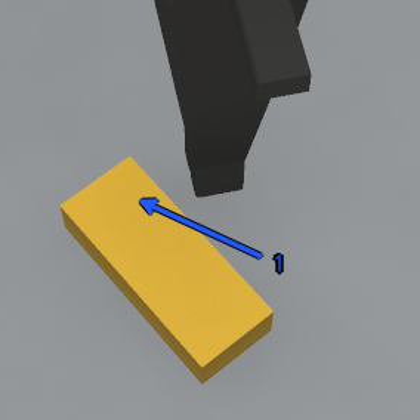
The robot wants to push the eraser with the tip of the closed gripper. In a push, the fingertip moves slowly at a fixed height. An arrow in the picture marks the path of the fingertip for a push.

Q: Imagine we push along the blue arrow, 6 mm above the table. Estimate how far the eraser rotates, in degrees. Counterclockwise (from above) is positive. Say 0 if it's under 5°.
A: 9
